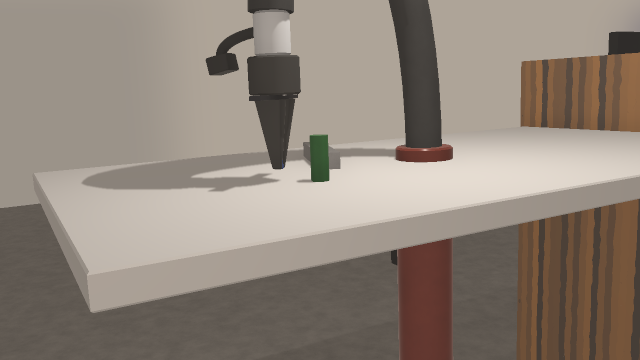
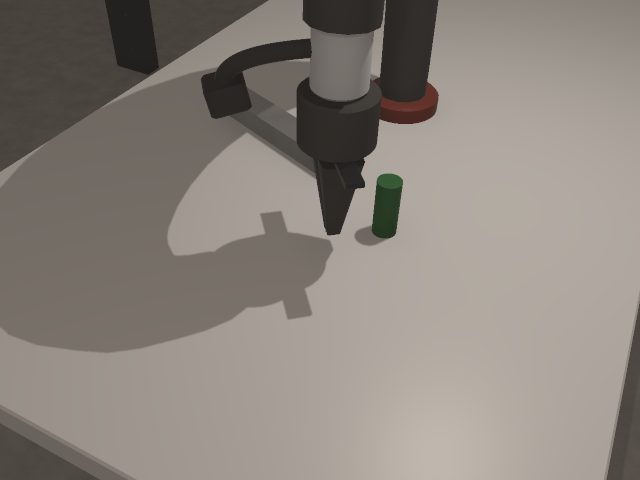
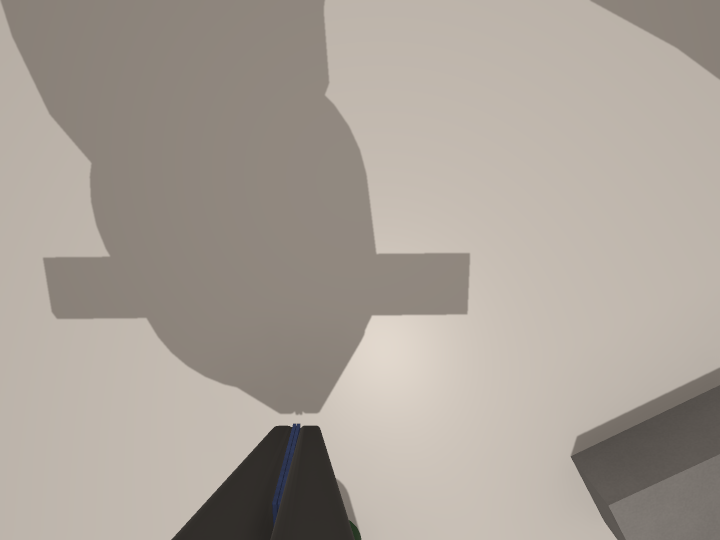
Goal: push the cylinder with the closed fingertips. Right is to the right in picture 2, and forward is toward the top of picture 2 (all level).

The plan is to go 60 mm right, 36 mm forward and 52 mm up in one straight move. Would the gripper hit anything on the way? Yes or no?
Yes
